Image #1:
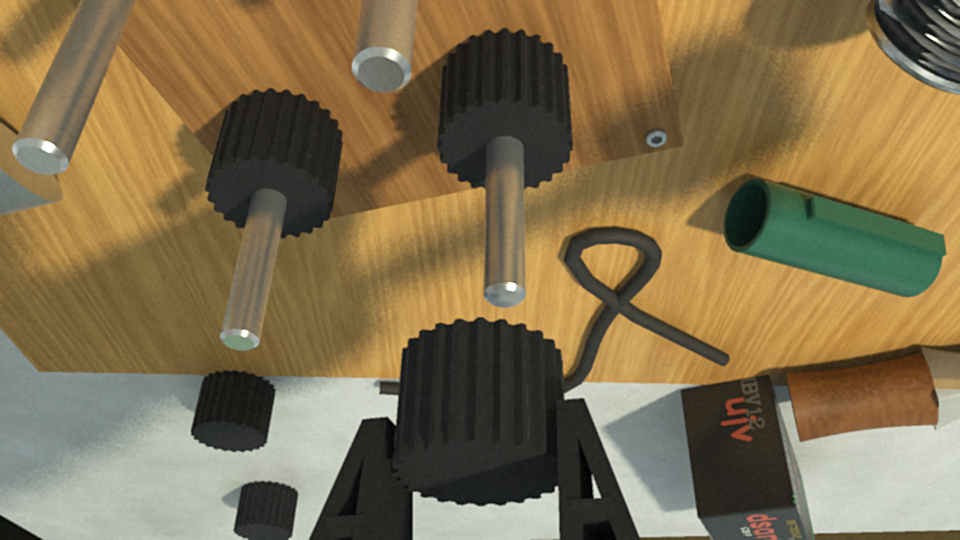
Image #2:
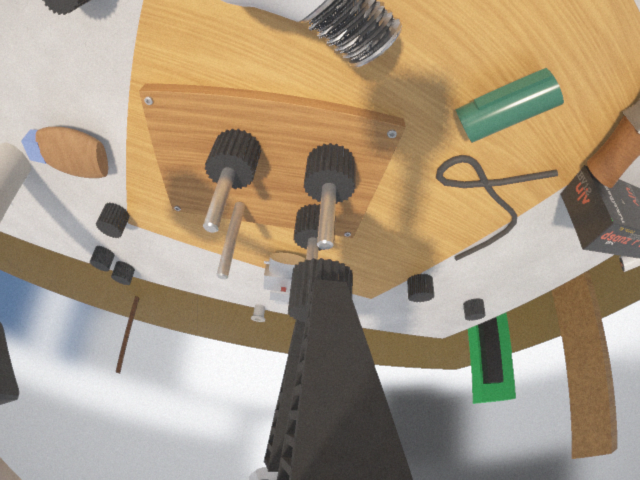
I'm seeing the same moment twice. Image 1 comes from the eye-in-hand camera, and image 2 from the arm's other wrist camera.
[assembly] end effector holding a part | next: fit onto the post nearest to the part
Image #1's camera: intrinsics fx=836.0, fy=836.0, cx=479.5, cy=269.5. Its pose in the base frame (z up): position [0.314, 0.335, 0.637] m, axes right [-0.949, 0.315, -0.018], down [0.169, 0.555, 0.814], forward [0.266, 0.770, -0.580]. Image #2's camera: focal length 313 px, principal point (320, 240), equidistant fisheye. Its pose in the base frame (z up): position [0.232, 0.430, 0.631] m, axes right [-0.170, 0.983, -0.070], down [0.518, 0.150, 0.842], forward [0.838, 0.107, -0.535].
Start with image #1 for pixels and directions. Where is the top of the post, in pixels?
(504, 298)
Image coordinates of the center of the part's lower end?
(481, 360)
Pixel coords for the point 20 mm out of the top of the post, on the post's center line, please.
(504, 406)
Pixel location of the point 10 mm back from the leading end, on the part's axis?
(480, 416)
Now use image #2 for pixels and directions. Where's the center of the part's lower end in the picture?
(322, 272)
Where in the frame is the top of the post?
(325, 246)
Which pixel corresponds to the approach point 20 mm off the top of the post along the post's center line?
(322, 288)
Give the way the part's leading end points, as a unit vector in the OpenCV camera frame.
[0.07, -0.84, 0.54]
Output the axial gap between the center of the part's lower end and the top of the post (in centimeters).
1.10 cm
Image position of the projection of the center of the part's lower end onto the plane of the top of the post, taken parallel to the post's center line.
(324, 250)
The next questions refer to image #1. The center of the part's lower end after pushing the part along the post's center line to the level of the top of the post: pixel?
(482, 303)
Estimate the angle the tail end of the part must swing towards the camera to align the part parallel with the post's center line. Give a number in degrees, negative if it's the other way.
0.0
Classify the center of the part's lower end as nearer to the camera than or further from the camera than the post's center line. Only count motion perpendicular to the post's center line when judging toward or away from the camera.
Further
